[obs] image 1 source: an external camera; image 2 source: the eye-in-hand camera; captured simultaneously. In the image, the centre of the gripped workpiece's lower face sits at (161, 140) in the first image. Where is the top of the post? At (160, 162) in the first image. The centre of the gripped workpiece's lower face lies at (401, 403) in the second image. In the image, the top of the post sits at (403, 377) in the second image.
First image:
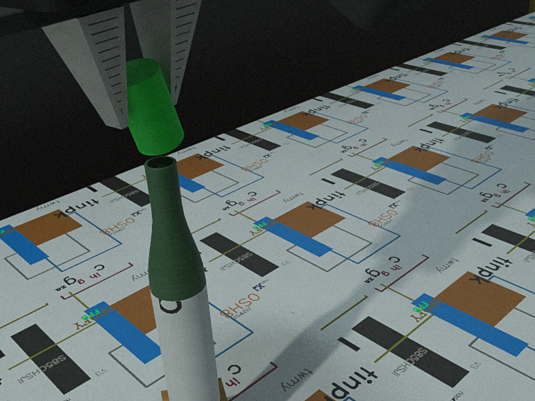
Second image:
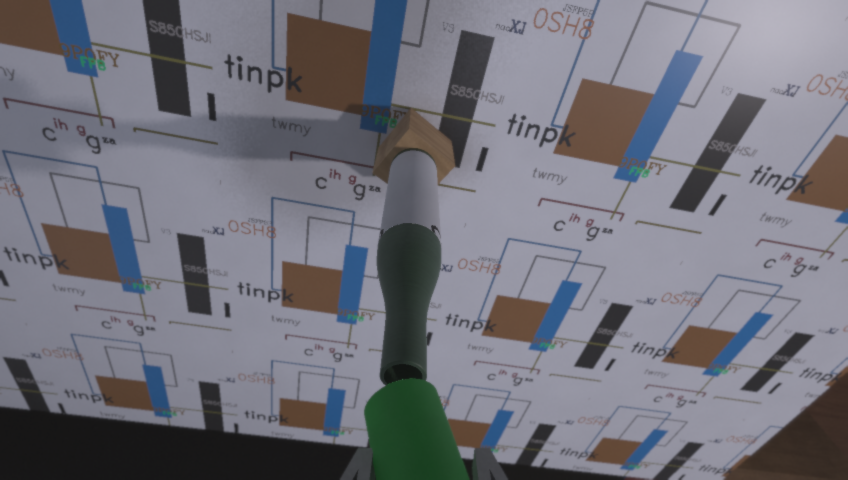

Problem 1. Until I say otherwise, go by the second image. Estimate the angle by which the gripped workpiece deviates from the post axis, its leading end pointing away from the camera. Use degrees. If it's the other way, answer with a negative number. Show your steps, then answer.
Leading end at (401, 403)
10 mm back along its center line: (411, 440)
If it were straight, that would be at (399, 442)
The difference has a component of 0.5 px closer to the camera
At about 2.48 px/mm, that's 0.5 / 2.48 = 0.2 mm
Its rear end leans asin(0.2 / 10) = 1° that way, so its leading end points farther from the camera
So: 1
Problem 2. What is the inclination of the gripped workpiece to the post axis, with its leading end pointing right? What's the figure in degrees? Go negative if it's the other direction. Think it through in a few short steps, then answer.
Leading end at (401, 403)
10 mm back along its center line: (411, 440)
If it were straight, that would be at (399, 442)
The difference has a component of 12.0 px right
At about 4.38 px/mm, that's 12.0 / 4.38 = 2.7 mm
Its rear end leans asin(2.7 / 10) = 16° that way, so its leading end points left
So: -16
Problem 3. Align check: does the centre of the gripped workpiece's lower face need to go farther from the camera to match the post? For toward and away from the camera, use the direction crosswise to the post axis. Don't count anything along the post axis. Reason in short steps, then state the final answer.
The second image: leading end at (401, 403), post at (403, 377)
The first image: leading end at (161, 140), post at (160, 162)
Let g be the gap along the axis, d the offset away from the second image's camera, and s the offset to the right in the second image
s ≈ -0.1 mm
In the second image it looks 6.3 mm out along the axis: 0.79 g + 0.62 d = 6.3
In the first image it looks 1.5 mm across the axis (right is positive): -0.64 d - 0.77 s = 1.5
Solving: g = 9.7 mm, d = -2.2 mm
So: Yes
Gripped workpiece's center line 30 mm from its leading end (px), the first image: (134, 74)
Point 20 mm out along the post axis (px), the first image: (153, 115)
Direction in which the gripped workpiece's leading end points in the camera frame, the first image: [0.20, 0.73, 0.66]
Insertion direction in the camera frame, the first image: [0.05, 0.87, 0.48]
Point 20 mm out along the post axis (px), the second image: (399, 448)
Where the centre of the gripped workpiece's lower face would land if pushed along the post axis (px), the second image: (403, 371)
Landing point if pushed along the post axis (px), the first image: (164, 163)
